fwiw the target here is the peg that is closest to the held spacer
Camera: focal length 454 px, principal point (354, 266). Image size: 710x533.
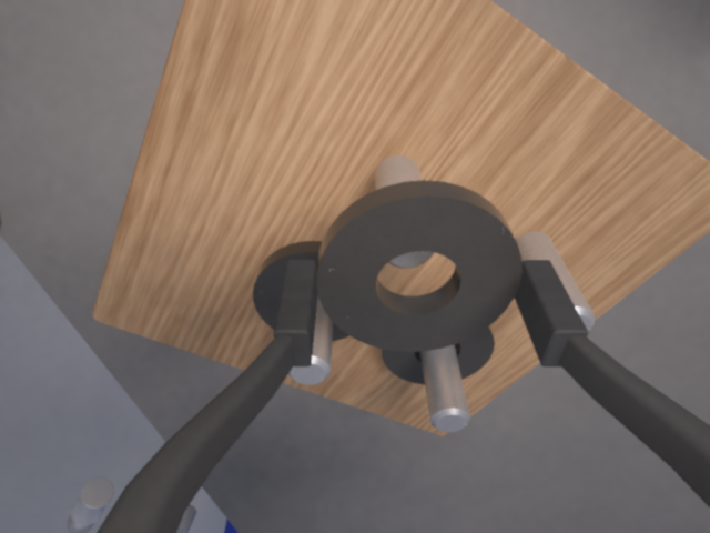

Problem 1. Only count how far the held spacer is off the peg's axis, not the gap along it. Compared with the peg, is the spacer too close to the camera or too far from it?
Too far
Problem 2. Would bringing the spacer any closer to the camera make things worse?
No
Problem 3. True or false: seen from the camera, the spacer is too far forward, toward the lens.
False
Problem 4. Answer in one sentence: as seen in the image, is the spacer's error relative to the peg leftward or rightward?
Its error is rightward.
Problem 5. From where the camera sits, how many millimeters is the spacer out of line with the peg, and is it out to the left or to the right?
1.1 mm, to the right
